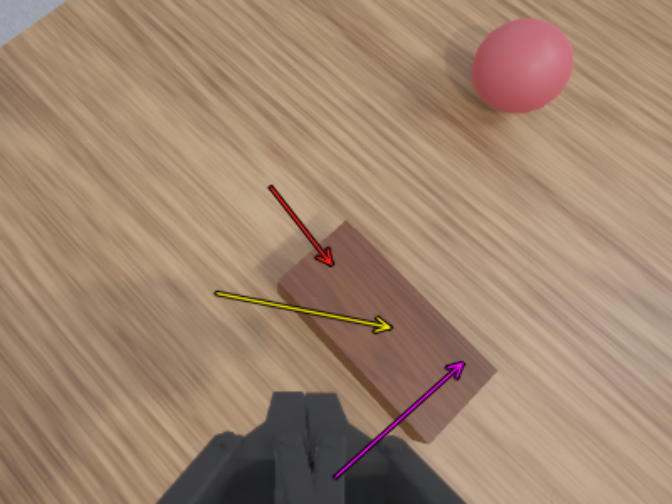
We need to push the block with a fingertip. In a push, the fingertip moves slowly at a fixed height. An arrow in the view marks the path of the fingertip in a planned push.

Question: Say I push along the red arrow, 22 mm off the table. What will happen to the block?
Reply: It slides along with almost no turn.
